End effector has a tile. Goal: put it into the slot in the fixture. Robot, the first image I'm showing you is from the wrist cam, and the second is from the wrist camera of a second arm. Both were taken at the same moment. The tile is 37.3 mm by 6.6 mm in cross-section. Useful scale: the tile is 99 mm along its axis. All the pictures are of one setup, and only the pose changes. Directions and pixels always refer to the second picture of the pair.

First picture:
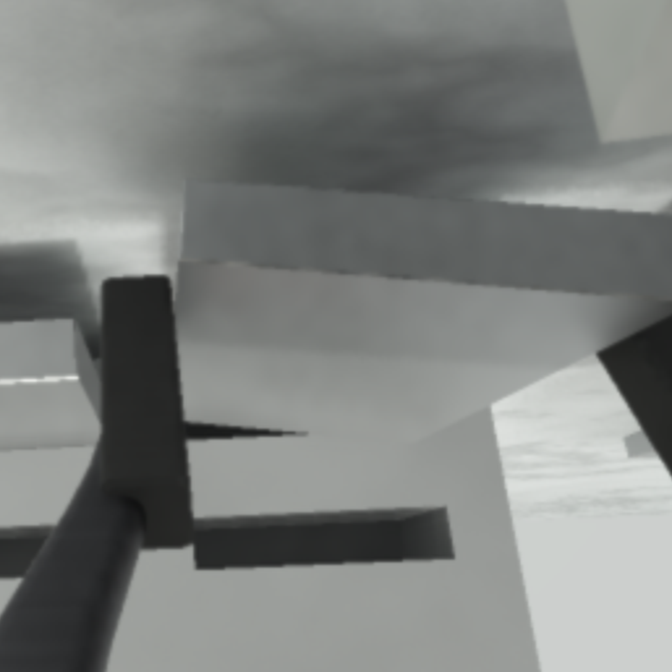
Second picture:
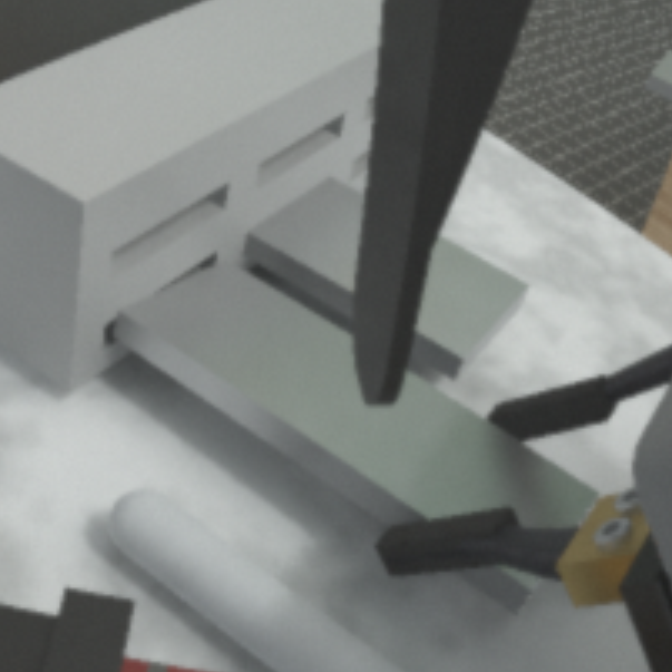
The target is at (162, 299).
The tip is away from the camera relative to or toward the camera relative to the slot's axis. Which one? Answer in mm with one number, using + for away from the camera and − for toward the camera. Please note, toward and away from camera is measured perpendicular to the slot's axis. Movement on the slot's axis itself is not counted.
1.8

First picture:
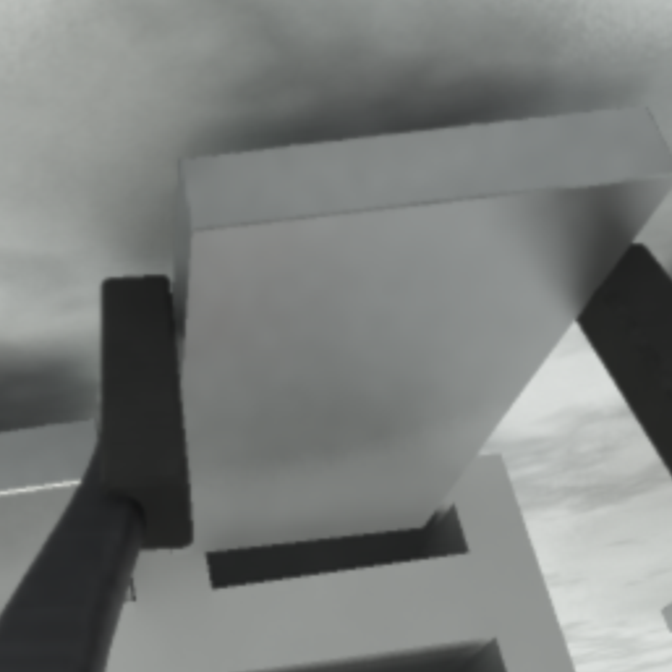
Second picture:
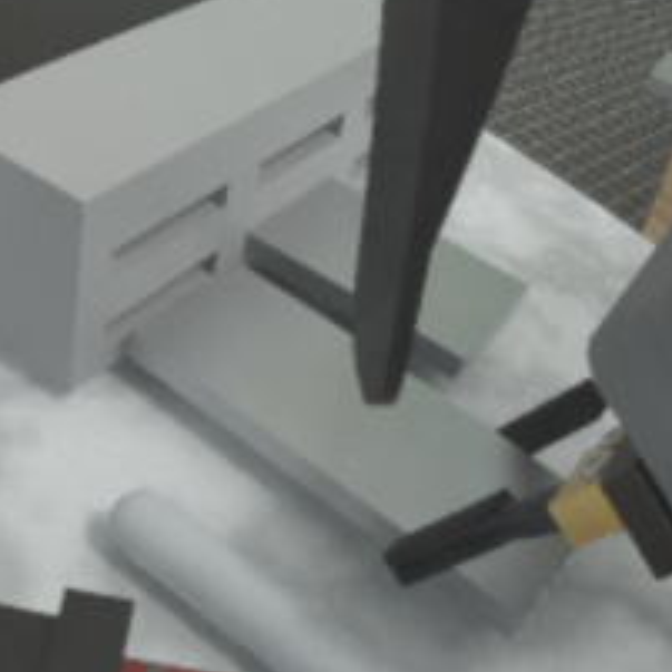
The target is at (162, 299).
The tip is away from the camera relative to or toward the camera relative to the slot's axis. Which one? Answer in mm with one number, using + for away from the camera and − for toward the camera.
6.7

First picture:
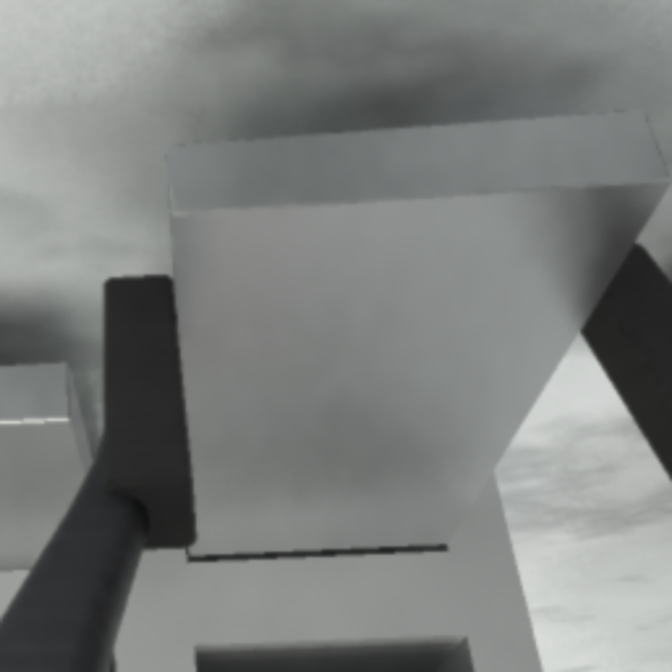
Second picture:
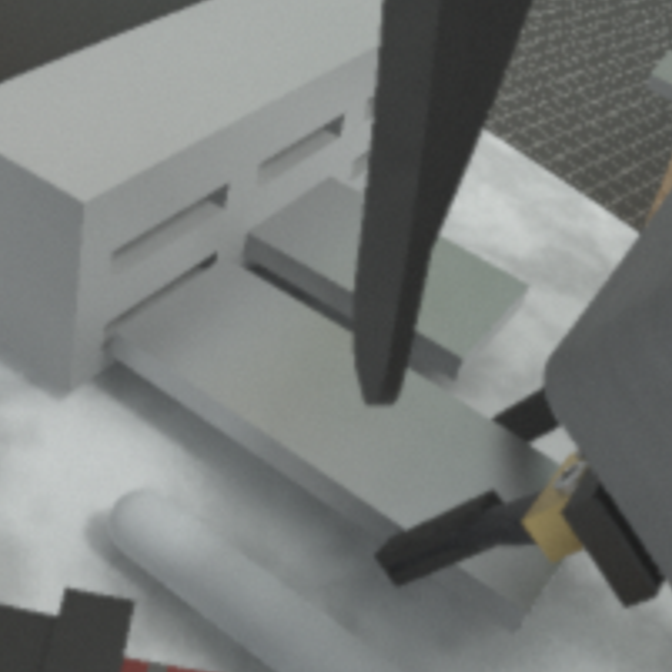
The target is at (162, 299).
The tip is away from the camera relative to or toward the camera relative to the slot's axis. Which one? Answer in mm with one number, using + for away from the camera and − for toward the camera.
0.0

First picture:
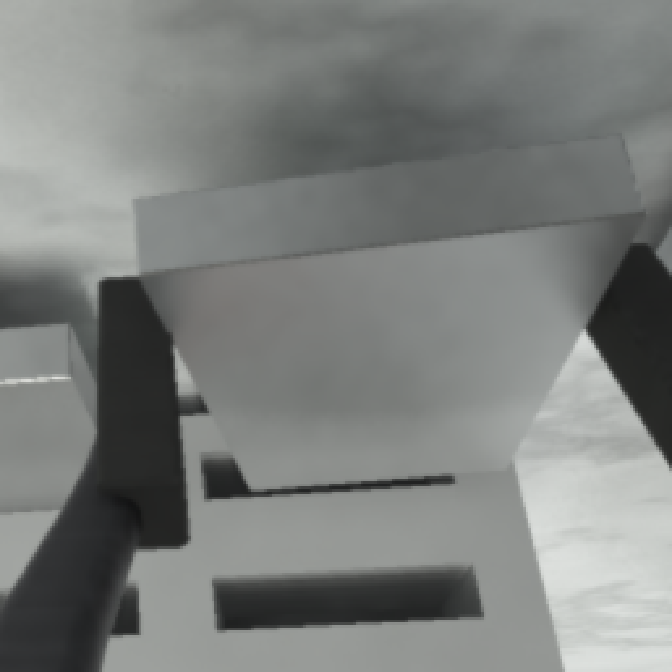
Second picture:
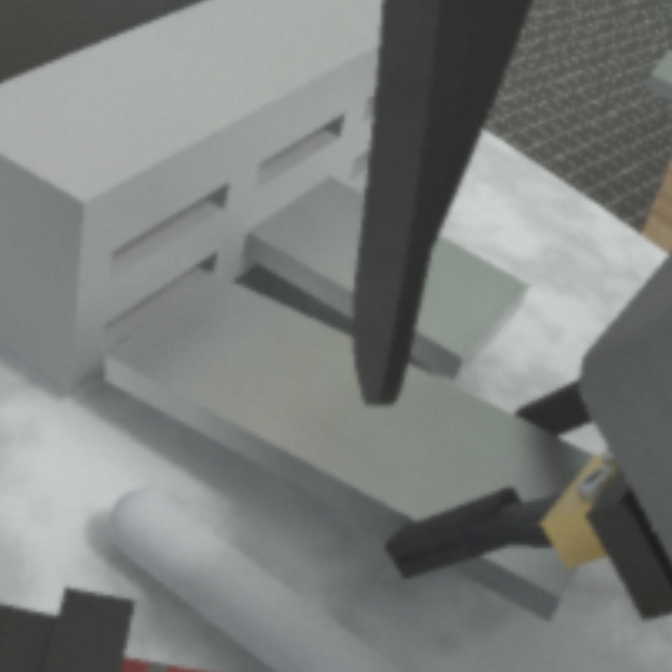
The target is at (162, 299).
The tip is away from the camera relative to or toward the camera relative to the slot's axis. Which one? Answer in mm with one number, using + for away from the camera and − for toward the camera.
-5.1

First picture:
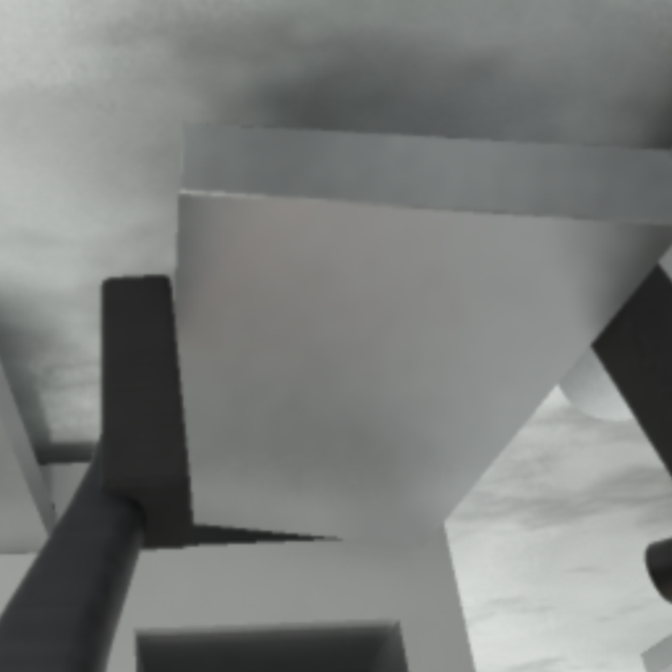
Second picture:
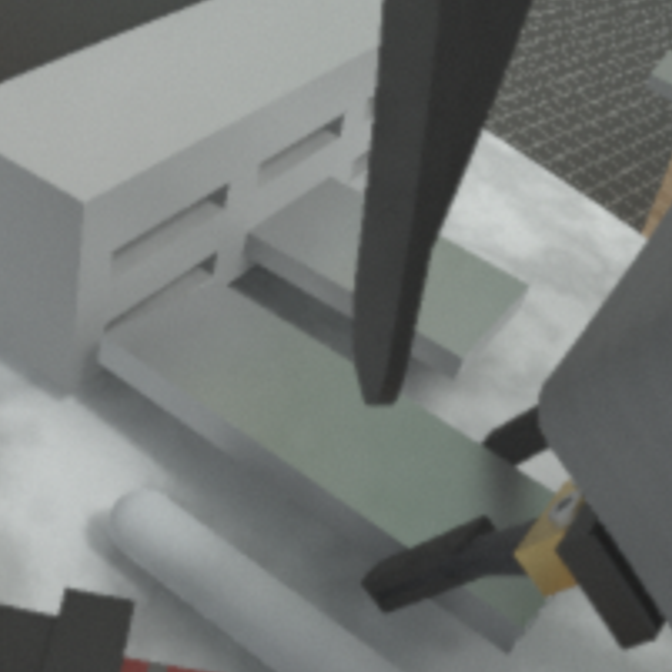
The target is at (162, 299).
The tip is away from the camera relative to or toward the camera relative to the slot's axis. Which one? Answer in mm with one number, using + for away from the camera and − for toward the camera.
-4.4

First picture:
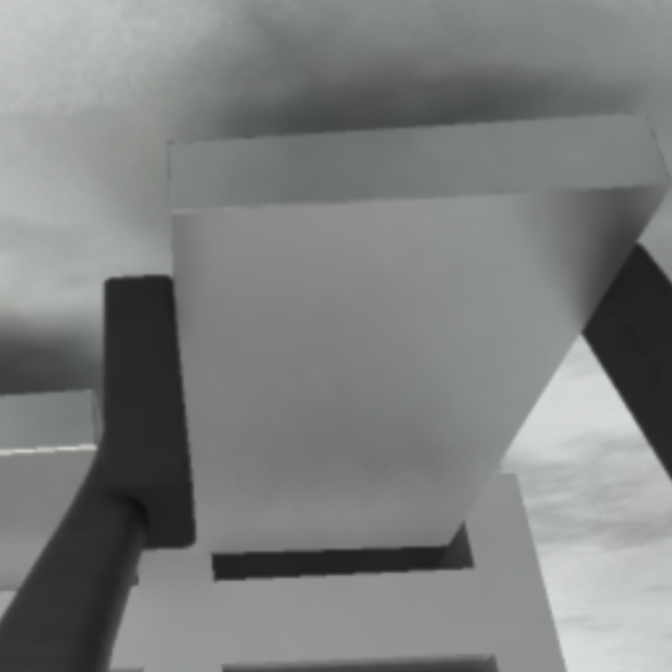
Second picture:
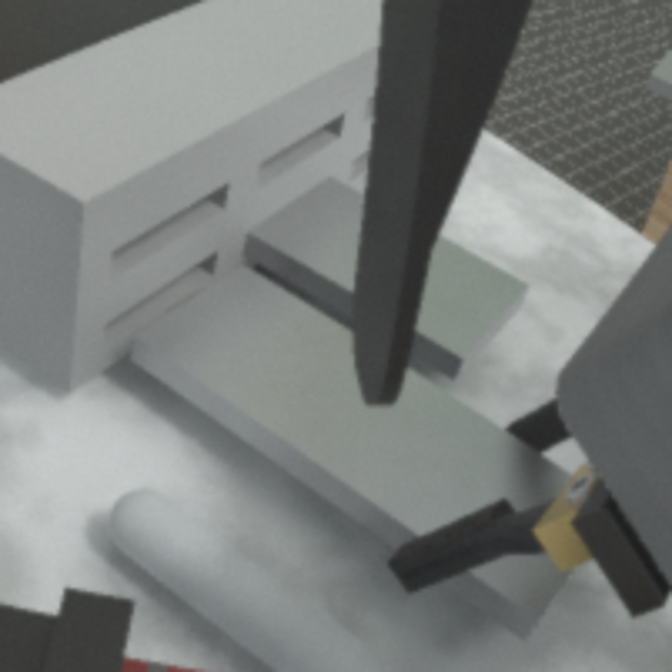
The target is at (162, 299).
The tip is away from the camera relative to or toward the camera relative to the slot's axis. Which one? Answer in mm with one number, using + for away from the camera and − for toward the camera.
4.0
